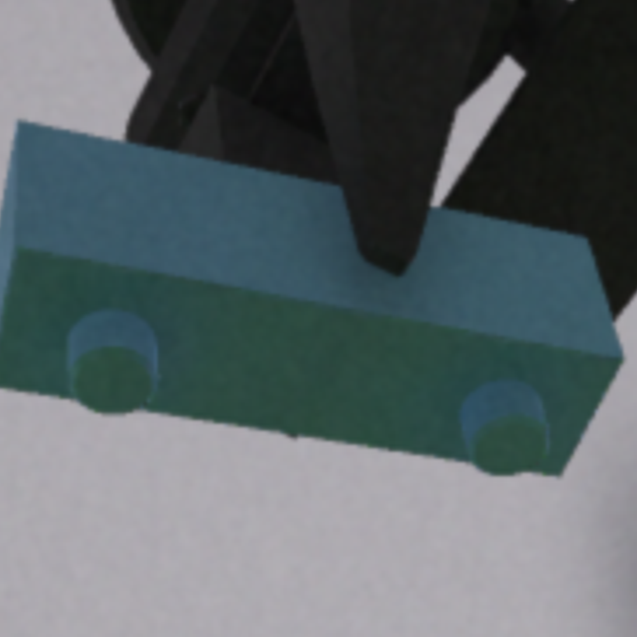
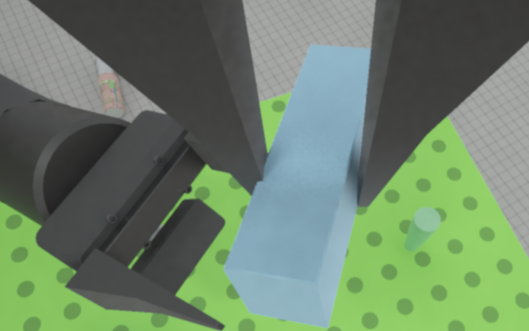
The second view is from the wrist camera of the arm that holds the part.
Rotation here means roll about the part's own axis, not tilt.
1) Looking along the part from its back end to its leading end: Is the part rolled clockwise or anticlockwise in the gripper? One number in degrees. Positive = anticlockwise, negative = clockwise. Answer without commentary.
-13.4

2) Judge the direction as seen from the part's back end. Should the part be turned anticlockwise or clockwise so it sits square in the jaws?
anticlockwise
